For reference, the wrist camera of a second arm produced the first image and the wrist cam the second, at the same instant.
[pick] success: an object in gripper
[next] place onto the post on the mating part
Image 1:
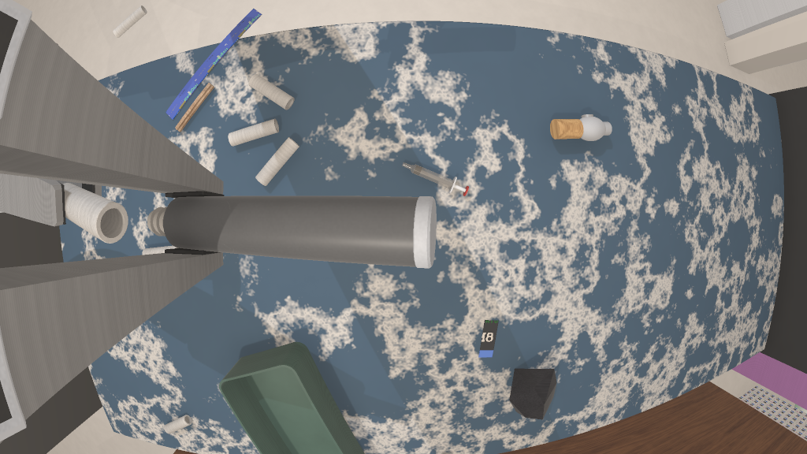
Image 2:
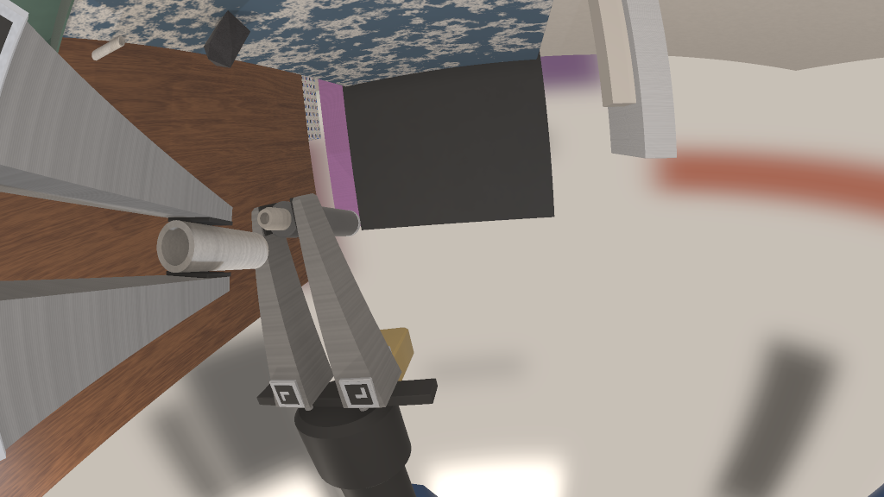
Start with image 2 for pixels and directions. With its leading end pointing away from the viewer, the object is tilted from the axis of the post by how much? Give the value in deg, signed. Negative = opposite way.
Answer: 10
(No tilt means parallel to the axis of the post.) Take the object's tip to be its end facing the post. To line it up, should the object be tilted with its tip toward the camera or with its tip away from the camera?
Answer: Tilt it 10° with its tip toward the camera.
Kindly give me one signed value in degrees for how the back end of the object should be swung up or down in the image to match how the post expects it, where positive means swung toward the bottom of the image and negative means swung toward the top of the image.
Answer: +4°
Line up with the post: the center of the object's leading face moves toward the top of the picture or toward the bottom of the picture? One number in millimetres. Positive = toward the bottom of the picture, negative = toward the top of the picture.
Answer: -13.7
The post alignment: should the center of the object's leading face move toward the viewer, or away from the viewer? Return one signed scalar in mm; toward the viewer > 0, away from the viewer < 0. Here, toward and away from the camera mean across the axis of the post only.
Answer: -1.2
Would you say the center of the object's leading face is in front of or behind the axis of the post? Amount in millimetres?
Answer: 1.2 mm in front
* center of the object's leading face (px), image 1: (112, 223)
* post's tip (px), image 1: (155, 221)
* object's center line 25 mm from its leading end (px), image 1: (87, 210)
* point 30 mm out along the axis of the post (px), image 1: (116, 219)
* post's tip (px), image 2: (264, 218)
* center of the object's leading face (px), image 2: (253, 250)
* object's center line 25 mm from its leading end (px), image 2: (223, 249)
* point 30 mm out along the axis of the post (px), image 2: (220, 216)
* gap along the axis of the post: 10.5 mm
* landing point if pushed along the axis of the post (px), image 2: (266, 249)
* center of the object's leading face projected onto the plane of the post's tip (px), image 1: (126, 224)
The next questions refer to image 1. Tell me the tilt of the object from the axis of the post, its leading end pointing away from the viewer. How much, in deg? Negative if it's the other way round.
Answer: -2
